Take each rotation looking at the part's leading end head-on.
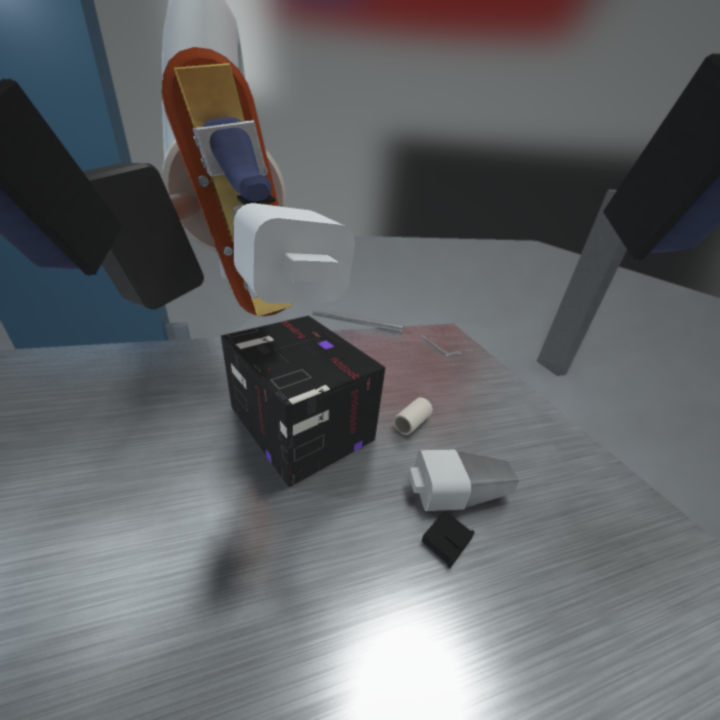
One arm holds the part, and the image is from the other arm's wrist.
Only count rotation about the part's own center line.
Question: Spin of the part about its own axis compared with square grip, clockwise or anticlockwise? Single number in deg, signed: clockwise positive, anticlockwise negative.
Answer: +18
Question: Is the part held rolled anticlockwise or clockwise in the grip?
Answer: Clockwise
